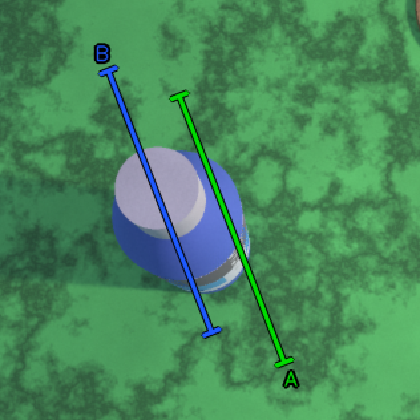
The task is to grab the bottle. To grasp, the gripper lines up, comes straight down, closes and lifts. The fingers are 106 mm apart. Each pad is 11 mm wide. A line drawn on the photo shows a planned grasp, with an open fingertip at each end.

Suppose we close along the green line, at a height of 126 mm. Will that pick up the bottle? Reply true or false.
false
